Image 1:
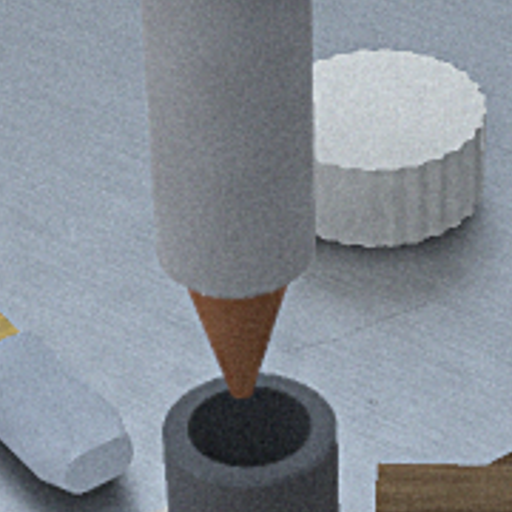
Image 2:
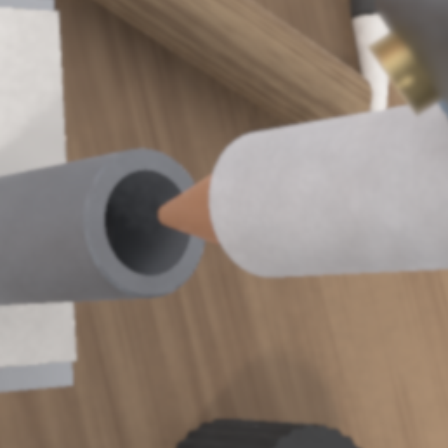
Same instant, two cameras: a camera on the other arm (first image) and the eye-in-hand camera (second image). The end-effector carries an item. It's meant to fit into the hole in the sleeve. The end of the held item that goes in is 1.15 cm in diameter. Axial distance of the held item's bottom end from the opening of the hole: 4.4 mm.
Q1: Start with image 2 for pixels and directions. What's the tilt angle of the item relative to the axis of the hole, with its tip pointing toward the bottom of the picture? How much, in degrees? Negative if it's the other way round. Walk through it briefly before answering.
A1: Tip at (166, 215)
30 mm back along its center line: (345, 195)
If it were straight, that would be at (343, 191)
The difference has a component of 3.4 px toward the bottom of the picture
At about 10.26 px/mm, that's 3.4 / 10.26 = 0.3 mm
Its rear end leans asin(0.3 / 30) = 1° that way, so its tip points toward the top of the picture
Answer: -1

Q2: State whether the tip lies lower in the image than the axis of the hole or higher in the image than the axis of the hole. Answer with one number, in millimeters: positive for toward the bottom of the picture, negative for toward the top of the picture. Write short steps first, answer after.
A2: Tip at (166, 215), hole at (148, 222)
Gap along the axis ≈ 4.4 mm
Pushed straight in, it lands at (145, 218)
Its miss has a component of 4.9 px toward the top of the picture
Scale that way ≈ 8.52 px/mm
Offset = 4.9 / 8.52 = 0.6 mm
Answer: -0.6

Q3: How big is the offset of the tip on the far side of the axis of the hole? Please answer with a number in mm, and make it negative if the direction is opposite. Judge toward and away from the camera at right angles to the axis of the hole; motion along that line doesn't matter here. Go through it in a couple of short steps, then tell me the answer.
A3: Image 2: tip at (166, 215), hole at (148, 222)
Image 1: tip at (241, 390), hole at (249, 426)
Let g be the gap along the axis, d the offset away from image 2's camera, and s the offset downward in image 2
s ≈ -0.6 mm
In image 2 it looks 2.2 mm out along the axis: 0.57 g + 0.82 d = 2.2
In image 1 it looks -0.6 mm across the axis (right is positive): 0.9 d + 0.44 s = -0.6
Solving: g = 4.4 mm, d = -0.4 mm
Answer: -0.4
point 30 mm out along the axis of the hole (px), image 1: (236, 183)
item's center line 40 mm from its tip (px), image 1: (228, 53)
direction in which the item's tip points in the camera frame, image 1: [0.07, 0.76, 0.65]
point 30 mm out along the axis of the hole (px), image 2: (317, 201)
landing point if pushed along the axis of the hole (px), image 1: (243, 424)
